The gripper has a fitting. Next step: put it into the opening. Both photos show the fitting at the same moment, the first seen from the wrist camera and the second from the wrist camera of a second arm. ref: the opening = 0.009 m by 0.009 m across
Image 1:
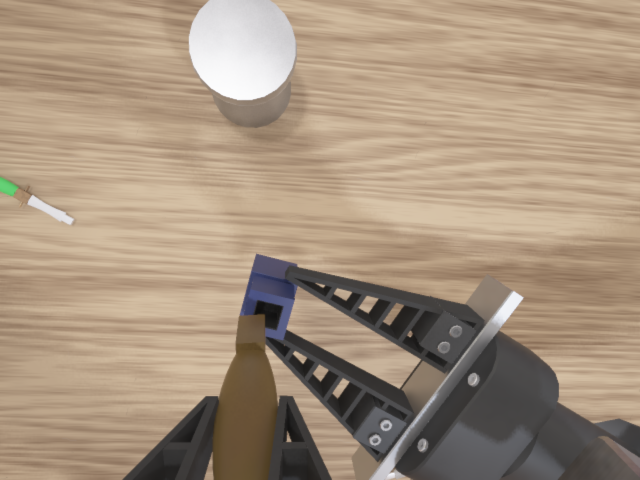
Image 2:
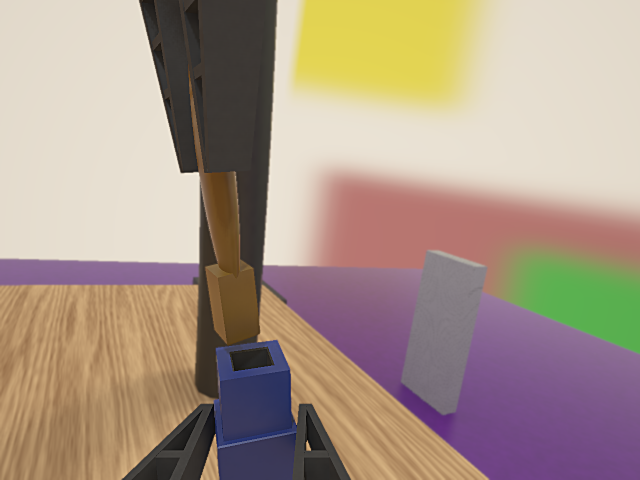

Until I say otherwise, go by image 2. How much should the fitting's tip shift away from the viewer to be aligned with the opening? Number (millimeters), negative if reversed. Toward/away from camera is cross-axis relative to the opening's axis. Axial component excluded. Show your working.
Image 2: tip at [237, 332], opening at [251, 358]
Image 1: tip at [252, 325], opening at [267, 315]
Let g be the gap along the axis, d the offset away from image 2's camera, and s the offset to the right in image 2
s ≈ -3.1 mm
In image 2 it looks 6.5 mm out along the axis: 0.88 g + 0.47 d + 0.01 s = 6.5
In image 1 it looks -4.5 mm across the axis (right is positive): -0.97 d + 0.23 s = -4.5
Solving: g = 5.3 mm, d = 3.9 mm
So: -3.9
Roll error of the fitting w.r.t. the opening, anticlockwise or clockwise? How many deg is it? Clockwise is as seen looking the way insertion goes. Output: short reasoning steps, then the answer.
Across its tip, its midline runs from [221, 338] to [252, 327]
Matched to the opening, that would run from [220, 336] to [253, 329]
So it's rolled about 16° anticlockwise
So: 16° anticlockwise
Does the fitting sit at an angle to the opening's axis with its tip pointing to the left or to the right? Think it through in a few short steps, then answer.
Tip at [237, 332]
30 mm back along its center line: [222, 216]
If it were straight, that would be at [231, 214]
The difference has a component of 9.0 px to the left
At about 4.43 px/mm, that's 9.0 / 4.43 = 2.0 mm
Its tail end leans asin(2.0 / 30) = 4° that way, so its tip points to the right
So: right
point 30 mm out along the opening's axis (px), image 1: [261, 357]
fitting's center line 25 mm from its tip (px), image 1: [249, 370]
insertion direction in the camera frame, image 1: [-0.07, -0.23, 0.97]
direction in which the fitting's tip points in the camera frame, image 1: [-0.12, -0.32, 0.94]
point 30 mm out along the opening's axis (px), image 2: [246, 239]
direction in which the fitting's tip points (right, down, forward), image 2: [0.05, 0.95, 0.31]
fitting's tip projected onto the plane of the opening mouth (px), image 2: [238, 351]
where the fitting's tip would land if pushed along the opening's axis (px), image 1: [253, 319]
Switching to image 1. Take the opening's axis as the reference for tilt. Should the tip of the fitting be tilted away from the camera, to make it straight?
Yes
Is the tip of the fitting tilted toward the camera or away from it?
toward
